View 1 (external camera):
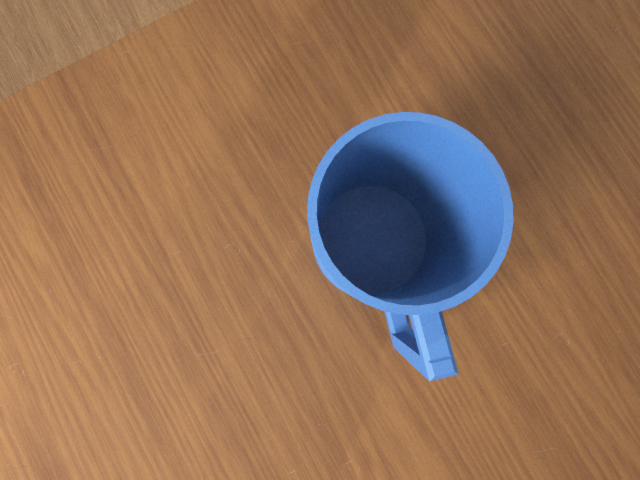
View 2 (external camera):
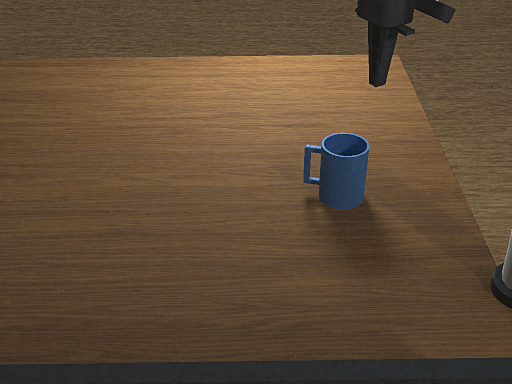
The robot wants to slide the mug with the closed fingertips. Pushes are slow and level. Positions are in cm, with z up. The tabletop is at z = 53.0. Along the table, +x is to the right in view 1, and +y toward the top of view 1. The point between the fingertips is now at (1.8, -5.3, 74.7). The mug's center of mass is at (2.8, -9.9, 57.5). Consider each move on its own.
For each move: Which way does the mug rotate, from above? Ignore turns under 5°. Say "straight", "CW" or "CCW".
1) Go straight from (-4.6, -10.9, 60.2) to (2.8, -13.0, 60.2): CCW
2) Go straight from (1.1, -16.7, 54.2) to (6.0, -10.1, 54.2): CCW
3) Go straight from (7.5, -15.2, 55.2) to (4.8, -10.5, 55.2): CCW
